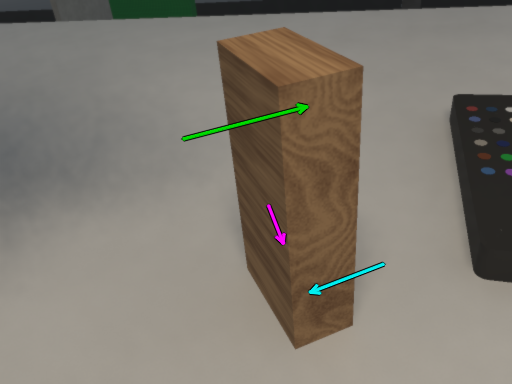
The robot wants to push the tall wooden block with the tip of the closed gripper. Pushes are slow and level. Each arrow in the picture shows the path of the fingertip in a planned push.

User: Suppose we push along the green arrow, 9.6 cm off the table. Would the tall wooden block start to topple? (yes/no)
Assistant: yes
